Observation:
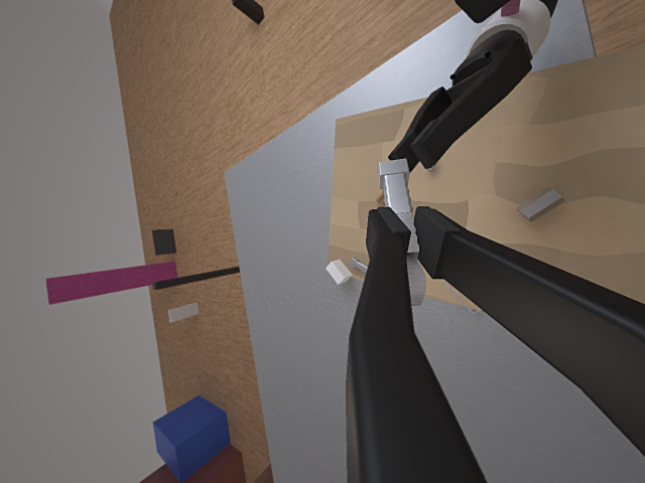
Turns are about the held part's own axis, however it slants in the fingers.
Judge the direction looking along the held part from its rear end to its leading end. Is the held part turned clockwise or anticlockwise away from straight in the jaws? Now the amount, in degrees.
13° anticlockwise
